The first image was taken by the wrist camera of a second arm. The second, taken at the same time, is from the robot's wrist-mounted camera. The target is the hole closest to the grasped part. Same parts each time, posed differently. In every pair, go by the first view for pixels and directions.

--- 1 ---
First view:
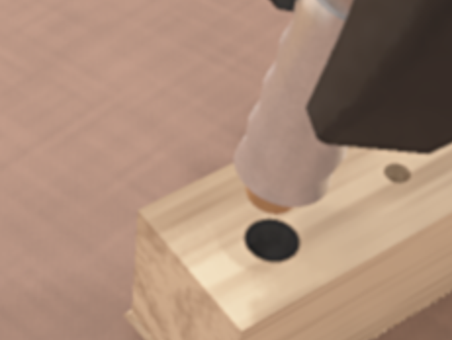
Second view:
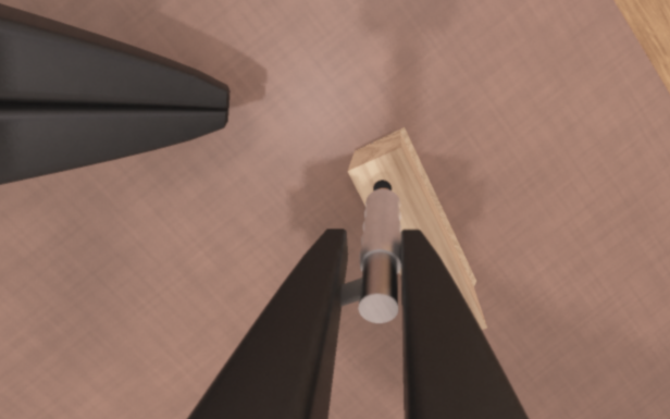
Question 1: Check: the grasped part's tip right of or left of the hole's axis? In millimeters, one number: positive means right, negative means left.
-1.7
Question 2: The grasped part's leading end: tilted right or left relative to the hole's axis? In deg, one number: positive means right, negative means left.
-9
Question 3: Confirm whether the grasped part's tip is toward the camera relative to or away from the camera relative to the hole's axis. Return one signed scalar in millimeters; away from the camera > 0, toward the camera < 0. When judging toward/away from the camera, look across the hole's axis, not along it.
0.1
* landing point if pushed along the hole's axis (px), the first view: [262, 237]
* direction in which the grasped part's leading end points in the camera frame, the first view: [-0.17, 0.66, 0.74]
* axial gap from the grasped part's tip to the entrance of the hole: 10.8 mm

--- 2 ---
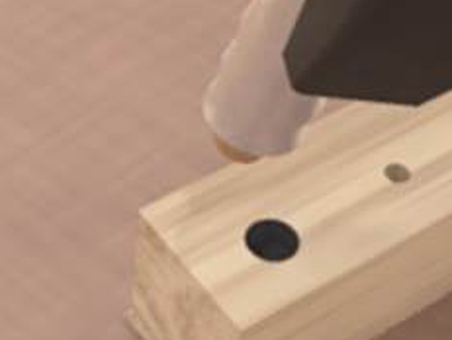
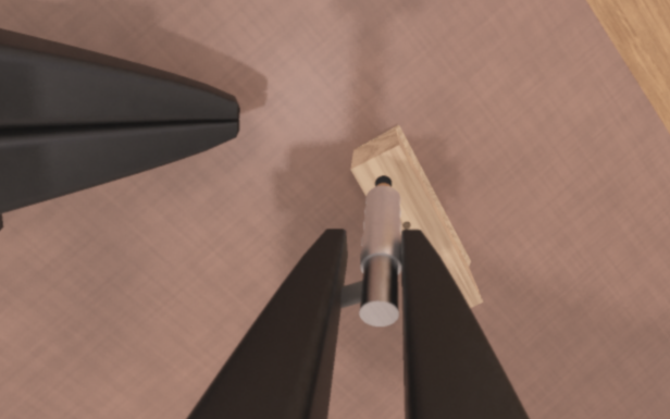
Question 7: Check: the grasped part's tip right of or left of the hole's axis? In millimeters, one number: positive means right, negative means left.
-7.7
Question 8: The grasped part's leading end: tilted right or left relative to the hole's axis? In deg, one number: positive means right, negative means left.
-14
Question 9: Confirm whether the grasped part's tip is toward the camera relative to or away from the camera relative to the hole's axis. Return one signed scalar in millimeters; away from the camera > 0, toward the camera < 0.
-3.4
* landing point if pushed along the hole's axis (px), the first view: [222, 247]
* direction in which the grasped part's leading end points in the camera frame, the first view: [-0.24, 0.60, 0.76]
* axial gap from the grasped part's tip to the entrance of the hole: 25.2 mm
